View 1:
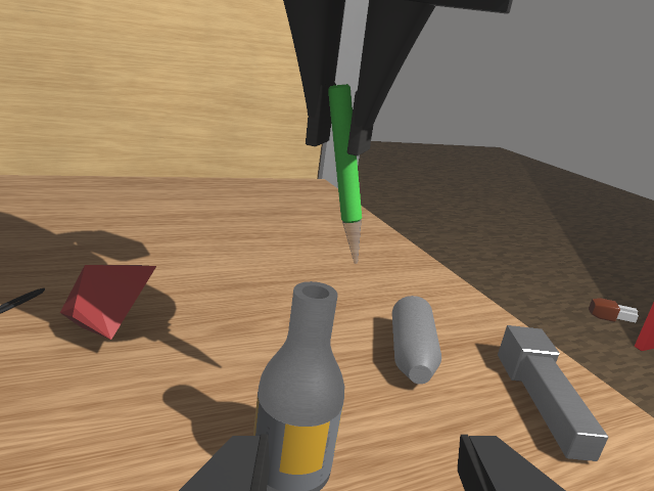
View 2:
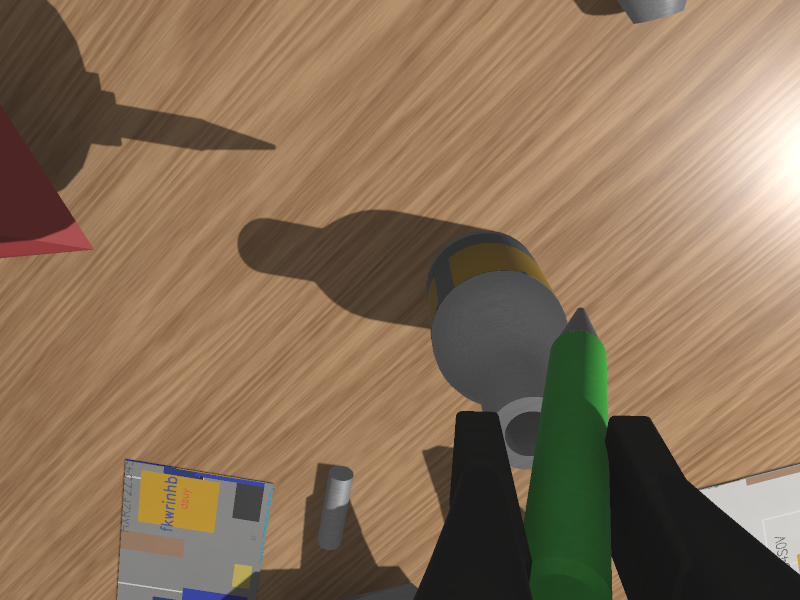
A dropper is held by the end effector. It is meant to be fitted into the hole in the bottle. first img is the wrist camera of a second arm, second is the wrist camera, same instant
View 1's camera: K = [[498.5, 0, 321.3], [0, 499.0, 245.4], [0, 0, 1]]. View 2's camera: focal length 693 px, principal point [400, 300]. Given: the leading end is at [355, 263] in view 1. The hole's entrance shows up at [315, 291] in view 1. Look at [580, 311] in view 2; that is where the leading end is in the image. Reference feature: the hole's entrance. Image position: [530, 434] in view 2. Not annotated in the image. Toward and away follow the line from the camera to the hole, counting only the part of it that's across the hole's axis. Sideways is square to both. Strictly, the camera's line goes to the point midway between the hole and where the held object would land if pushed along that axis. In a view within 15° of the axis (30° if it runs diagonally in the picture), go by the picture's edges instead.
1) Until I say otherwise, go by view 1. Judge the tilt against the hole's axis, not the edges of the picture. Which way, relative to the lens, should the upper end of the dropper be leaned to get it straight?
Toward the lens

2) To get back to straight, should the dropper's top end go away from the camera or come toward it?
Toward

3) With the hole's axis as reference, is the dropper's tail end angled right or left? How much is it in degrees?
14° left

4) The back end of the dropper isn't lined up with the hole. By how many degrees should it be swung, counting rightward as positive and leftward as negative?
+14°

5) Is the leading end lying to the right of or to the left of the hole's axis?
right

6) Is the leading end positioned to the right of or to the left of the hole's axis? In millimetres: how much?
14.5 mm right

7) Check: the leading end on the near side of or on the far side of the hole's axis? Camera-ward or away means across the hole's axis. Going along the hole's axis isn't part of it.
far side

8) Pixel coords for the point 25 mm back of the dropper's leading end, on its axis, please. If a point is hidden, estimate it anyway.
[350, 207]

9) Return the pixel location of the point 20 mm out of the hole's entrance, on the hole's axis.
[322, 245]

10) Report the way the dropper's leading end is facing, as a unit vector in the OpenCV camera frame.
[0.11, 0.95, 0.29]

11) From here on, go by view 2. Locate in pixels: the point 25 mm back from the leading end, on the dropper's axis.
[577, 369]

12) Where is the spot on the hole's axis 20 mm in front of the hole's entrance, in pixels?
[550, 494]

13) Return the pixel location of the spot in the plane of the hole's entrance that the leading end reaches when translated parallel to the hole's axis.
[576, 304]

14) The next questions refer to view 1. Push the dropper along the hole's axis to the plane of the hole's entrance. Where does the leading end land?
[354, 270]

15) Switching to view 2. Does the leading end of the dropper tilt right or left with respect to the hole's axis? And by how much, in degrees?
13° right
